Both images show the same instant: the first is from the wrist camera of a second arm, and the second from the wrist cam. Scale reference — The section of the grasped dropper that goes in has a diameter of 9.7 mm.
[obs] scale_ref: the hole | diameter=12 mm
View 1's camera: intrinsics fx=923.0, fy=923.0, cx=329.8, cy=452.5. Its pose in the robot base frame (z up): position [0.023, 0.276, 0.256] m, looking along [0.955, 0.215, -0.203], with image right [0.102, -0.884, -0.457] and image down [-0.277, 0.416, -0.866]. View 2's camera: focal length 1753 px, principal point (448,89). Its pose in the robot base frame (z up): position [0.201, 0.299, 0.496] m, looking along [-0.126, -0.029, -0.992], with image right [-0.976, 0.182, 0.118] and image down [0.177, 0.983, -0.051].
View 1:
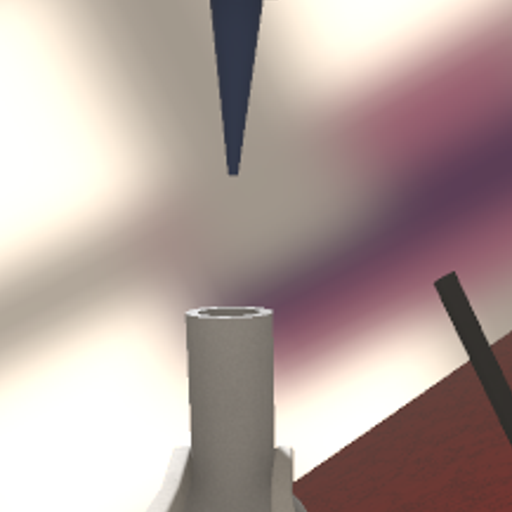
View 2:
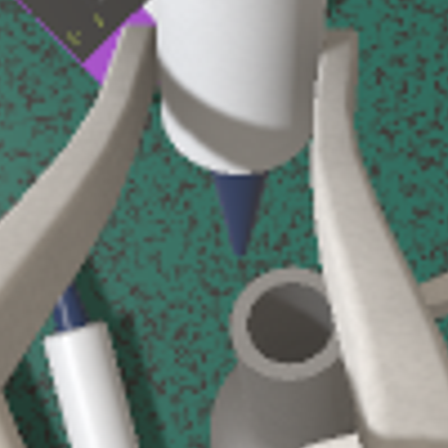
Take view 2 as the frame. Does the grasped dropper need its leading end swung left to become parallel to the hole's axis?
No
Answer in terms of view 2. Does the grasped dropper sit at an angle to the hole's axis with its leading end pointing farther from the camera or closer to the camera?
Closer
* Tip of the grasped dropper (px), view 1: (233,175)
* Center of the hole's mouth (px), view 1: (229,312)
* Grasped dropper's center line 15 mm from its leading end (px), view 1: (234,90)
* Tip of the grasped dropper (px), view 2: (240,249)
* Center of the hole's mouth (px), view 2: (290,322)
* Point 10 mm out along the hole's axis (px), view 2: (286,294)
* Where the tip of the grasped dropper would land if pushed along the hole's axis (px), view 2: (255,326)
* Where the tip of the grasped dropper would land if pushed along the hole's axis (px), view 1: (236,308)
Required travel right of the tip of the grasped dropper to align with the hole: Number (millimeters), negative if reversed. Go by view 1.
-1.5
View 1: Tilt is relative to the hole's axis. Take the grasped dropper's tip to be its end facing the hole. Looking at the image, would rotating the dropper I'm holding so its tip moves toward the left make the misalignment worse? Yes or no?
Yes
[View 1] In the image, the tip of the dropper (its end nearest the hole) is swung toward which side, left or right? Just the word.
left
